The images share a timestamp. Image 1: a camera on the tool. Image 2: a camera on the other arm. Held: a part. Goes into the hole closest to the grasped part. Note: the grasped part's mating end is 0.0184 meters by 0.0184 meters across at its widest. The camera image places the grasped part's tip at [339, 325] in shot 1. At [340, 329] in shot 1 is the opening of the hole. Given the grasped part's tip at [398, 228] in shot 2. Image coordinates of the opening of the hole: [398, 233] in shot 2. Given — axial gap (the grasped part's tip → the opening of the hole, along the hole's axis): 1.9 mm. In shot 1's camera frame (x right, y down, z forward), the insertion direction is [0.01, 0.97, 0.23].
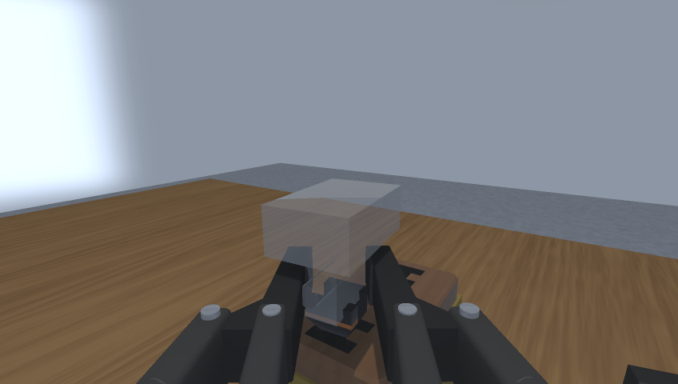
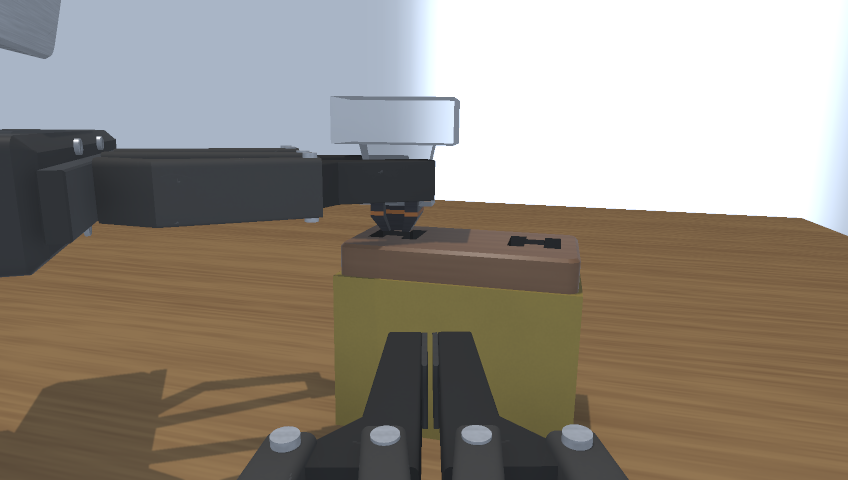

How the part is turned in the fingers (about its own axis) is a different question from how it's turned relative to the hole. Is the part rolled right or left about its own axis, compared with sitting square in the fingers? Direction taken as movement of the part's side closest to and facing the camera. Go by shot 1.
left
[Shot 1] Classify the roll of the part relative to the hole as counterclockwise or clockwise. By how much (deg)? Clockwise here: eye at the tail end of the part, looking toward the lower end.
counterclockwise, 6 degrees
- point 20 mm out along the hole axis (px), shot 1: [340, 280]
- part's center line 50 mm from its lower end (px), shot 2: [398, 101]
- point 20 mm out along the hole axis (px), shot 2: [398, 184]
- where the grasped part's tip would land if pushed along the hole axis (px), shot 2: [397, 233]
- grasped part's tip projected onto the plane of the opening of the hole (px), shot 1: [340, 329]
